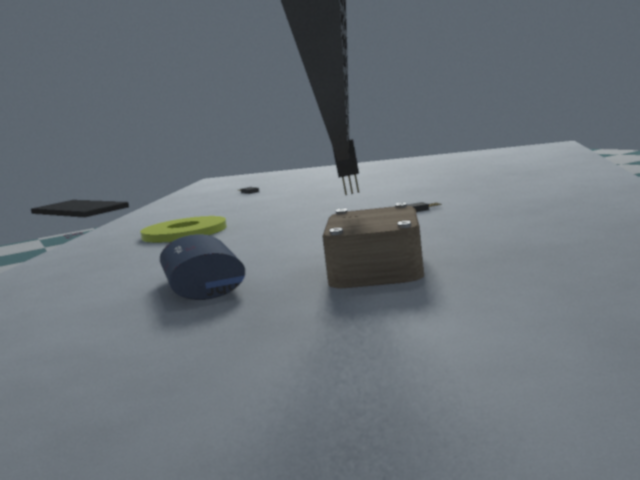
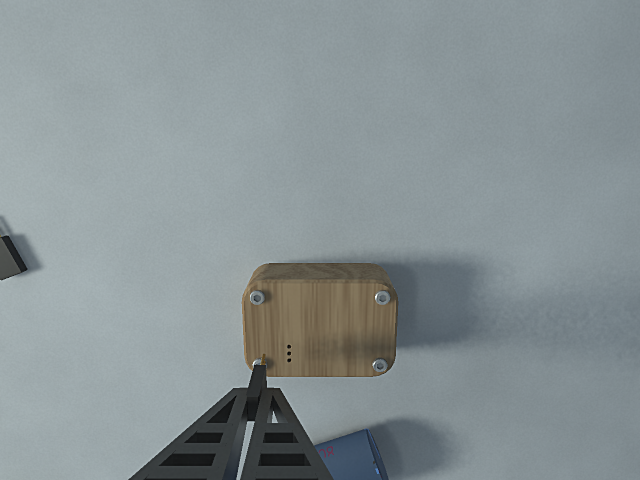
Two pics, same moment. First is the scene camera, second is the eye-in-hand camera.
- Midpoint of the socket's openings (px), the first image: [350, 217]
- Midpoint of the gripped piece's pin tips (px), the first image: [352, 194]
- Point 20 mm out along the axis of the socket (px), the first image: [344, 167]
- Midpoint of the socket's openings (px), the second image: [289, 353]
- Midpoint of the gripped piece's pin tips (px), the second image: [264, 361]
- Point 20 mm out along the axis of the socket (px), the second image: [284, 388]
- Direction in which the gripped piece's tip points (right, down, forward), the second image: [0.02, -0.32, 0.95]
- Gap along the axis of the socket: 0.008 m
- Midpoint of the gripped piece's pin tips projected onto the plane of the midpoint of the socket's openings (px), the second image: [267, 349]
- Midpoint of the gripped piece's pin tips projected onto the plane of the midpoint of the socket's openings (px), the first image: [354, 213]

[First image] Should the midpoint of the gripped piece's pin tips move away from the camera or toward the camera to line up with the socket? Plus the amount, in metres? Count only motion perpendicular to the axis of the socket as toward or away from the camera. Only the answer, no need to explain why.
0.007 m toward

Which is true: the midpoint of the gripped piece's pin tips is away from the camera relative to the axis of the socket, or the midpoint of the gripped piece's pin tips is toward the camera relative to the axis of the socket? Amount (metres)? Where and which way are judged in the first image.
0.007 m away

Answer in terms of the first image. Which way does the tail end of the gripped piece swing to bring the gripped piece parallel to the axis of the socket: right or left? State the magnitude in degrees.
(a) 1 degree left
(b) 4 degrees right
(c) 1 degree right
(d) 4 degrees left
b

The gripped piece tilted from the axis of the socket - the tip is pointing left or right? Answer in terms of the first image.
Right

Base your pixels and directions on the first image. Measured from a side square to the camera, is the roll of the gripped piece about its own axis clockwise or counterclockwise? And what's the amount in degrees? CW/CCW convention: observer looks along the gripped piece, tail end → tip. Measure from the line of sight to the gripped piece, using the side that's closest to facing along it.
Hard to tell from this view: somewhere between 24 degrees clockwise and 7 degrees counterclockwise. A closer look or another angle would help.

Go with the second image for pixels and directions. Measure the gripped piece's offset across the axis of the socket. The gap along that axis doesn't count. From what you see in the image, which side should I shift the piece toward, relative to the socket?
The right
